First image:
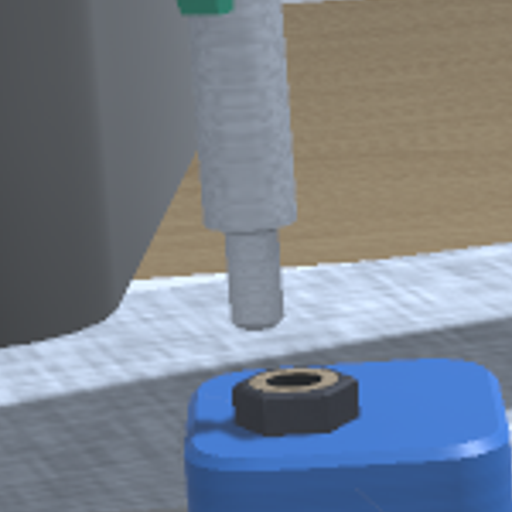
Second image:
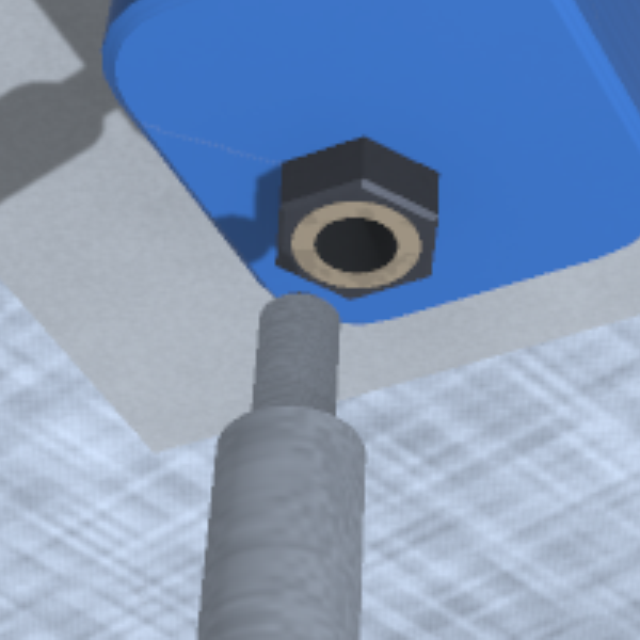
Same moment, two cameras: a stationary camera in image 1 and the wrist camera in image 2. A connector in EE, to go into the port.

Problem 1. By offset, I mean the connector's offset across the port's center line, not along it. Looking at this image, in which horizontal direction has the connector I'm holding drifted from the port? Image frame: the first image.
To the left.

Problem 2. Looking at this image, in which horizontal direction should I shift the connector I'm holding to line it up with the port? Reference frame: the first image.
To the right.

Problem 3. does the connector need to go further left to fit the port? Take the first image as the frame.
no

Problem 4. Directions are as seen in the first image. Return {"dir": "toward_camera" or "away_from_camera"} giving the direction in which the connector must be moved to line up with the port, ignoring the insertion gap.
{"dir": "toward_camera"}

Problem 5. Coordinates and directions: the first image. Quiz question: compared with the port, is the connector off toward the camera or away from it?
Away from it
